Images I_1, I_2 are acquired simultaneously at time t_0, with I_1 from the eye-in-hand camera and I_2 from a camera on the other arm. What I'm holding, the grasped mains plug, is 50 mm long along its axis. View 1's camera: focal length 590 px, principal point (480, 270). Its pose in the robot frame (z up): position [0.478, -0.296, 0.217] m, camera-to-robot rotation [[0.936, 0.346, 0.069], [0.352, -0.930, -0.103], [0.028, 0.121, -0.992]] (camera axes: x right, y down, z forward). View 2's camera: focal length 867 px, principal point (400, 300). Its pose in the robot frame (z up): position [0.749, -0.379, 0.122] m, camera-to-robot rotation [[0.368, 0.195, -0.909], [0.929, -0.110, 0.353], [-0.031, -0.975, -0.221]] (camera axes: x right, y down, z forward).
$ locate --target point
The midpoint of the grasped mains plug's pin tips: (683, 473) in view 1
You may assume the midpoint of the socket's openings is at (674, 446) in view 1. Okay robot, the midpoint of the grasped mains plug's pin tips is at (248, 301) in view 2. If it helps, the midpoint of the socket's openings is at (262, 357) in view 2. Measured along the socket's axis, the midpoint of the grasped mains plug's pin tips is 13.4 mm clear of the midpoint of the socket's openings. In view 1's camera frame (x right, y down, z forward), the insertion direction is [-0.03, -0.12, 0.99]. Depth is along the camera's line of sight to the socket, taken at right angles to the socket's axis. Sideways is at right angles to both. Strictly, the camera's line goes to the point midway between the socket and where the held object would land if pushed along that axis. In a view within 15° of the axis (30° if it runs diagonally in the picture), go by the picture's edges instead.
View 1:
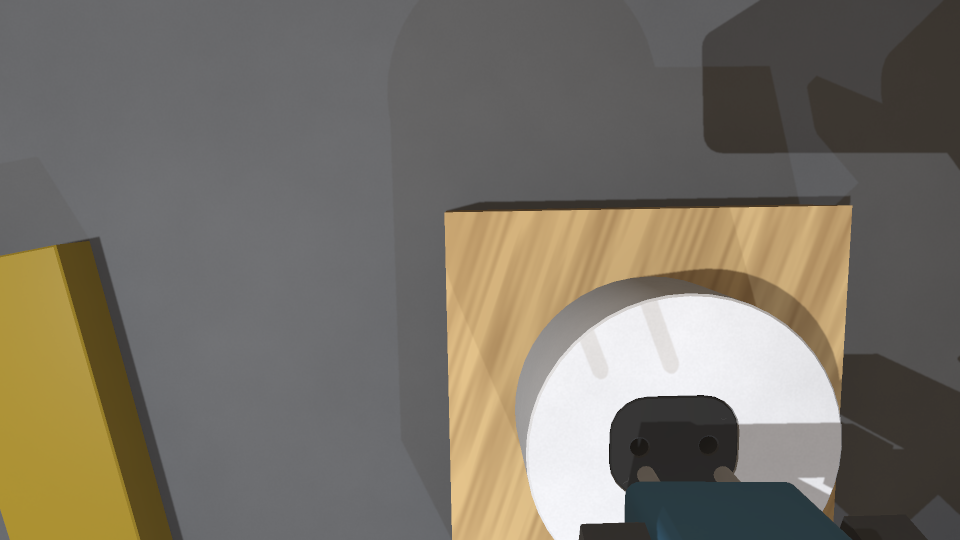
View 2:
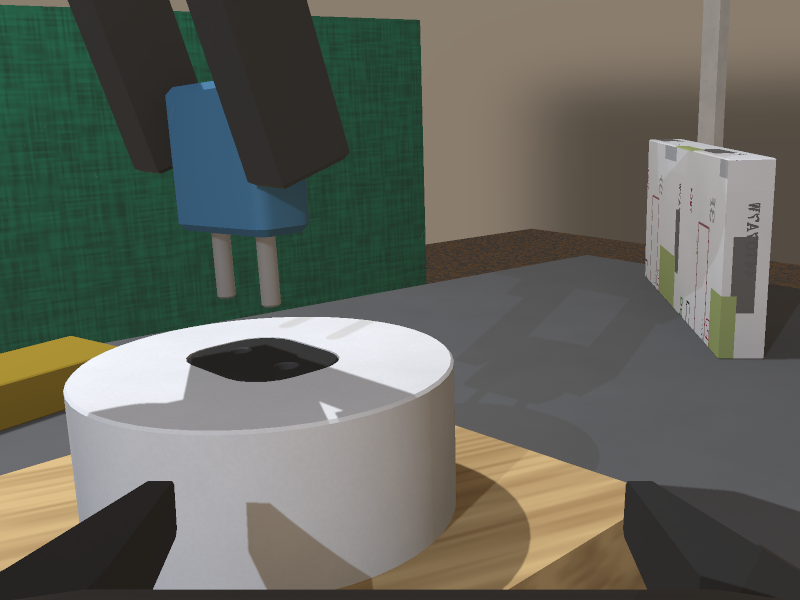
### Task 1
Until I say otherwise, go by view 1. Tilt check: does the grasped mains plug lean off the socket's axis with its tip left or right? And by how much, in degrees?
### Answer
Right, 2°

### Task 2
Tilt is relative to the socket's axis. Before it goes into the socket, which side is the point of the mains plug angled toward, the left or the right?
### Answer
It's angled toward the right.

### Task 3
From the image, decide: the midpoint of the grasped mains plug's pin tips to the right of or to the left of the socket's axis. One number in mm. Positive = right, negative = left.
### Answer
-2.6

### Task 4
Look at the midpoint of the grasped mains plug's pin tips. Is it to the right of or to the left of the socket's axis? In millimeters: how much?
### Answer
Left, 2.6 mm

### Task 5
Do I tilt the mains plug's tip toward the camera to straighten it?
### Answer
Yes.

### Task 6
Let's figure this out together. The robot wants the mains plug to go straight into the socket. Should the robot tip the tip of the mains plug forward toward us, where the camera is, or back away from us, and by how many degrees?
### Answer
Forward toward us, 2 degrees.

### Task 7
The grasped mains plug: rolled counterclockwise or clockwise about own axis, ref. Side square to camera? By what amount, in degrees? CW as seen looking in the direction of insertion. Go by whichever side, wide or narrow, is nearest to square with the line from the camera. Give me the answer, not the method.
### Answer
Clockwise, 36°
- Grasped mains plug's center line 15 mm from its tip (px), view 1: (705, 504)
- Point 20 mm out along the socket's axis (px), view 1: (704, 481)
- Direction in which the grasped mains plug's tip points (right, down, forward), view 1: [0.01, -0.12, 0.99]
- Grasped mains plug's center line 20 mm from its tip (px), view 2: (240, 215)
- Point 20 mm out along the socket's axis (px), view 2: (256, 274)
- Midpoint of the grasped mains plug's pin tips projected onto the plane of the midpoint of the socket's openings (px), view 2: (252, 356)
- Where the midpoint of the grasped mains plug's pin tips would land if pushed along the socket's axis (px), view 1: (665, 450)
